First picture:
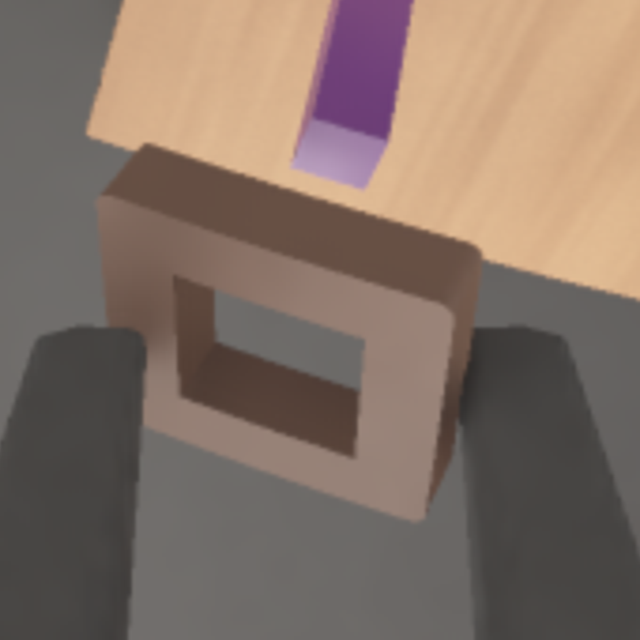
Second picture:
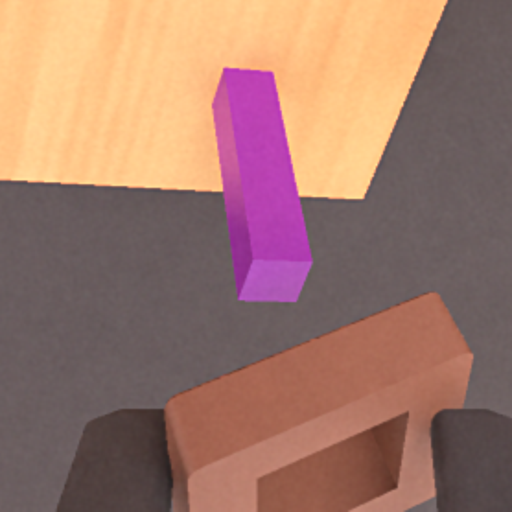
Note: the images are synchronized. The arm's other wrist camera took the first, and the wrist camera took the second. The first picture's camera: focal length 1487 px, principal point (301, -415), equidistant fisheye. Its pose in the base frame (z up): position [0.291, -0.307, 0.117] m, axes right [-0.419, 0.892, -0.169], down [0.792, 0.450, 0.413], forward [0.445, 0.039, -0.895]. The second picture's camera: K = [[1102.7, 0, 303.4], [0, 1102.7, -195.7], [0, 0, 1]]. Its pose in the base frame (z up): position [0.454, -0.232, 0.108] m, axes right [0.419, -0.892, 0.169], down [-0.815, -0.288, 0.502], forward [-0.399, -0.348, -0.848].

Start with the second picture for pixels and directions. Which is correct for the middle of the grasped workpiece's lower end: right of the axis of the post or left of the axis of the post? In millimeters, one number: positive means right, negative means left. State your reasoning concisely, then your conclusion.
Leading end at (303, 415), post at (275, 281)
Gap along the axis ≈ 14.5 mm
Pushed straight on, it lands at (278, 272)
Its miss has a component of 4.8 px right
Scale that way ≈ 10.21 px/mm
Offset = 4.8 / 10.21 = 0.5 mm
=> 0.5
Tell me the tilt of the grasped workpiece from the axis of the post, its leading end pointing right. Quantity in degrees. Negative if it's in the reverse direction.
-13
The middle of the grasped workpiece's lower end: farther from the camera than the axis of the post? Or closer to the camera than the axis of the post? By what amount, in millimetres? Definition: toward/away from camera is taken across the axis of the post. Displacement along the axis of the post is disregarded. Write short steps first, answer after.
The second picture: leading end at (303, 415), post at (275, 281)
The first picture: leading end at (301, 312), post at (338, 155)
Let g be the gap along the axis, d the offset away from the second picture's camera, and s the offset to the right in the second picture
s ≈ 0.5 mm
In the second picture it looks 11.0 mm out along the axis: 0.81 g + 0.58 d = 11.0
In the first picture it looks 11.5 mm out along the axis: 0.73 g - 0.66 d + 0.15 s = 11.5
Solving: g = 14.5 mm, d = -1.3 mm
=> 1.3 mm closer
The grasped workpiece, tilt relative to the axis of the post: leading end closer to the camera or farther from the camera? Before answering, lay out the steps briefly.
If it were straight, the grasped workpiece would be seen about 60° from end-on
It's seen about 66° from end-on
Its rear end leans 66 - 60 = 6° farther from the camera, so its leading end points closer to the camera
=> closer
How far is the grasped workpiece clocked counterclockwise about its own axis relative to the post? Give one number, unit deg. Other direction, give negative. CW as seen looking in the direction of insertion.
16
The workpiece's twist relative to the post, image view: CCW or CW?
CCW
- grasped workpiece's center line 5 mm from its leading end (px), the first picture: (272, 361)
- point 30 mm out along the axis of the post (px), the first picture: (264, 487)
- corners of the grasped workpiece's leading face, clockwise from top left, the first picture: (139, 136), (486, 243), (452, 464), (152, 361)
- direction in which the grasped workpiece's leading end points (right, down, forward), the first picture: [0.40, -0.32, 0.86]
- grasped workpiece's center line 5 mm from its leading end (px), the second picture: (327, 472)
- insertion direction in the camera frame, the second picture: [-0.17, -0.50, 0.85]
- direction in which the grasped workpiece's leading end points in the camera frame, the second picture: [-0.40, -0.53, 0.75]
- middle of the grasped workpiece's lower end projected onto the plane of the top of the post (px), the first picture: (334, 166)
